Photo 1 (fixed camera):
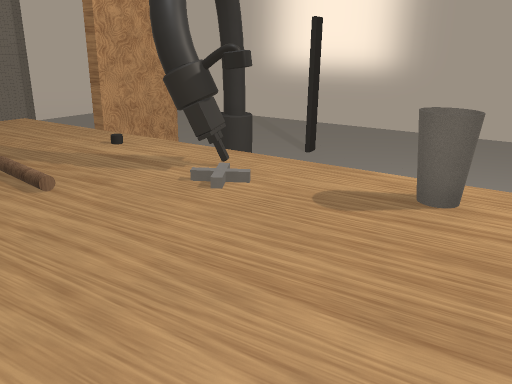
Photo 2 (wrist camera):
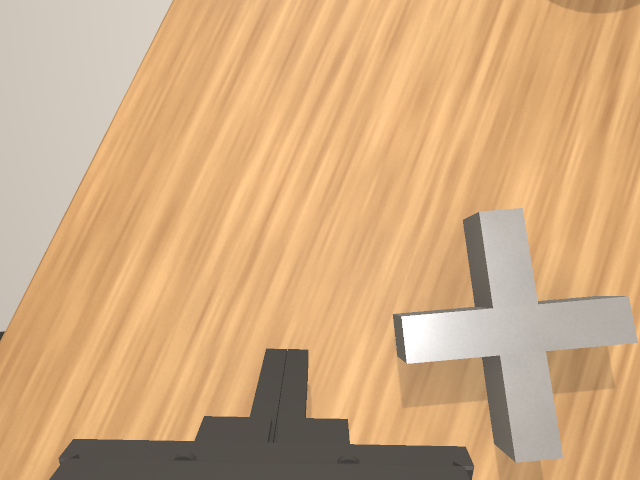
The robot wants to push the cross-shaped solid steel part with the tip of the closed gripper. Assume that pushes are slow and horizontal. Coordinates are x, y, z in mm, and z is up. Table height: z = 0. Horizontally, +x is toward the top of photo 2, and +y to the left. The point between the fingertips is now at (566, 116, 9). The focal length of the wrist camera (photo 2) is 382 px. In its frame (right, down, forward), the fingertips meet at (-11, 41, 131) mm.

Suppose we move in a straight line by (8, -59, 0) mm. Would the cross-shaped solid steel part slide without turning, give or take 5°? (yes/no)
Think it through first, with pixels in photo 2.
The push goes from (287, 358) to (457, 335).
In photo 2, it goes mostly right.
The center of mass is at (508, 327).
The push's line passes through the center of mass.
Pushing right, through the center of mass, slides it with almost no turn.
Answer: yes

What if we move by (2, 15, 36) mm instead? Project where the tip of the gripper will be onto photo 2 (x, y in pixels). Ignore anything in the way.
(217, 375)

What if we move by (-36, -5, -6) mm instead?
(301, 462)

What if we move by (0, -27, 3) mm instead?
(367, 359)
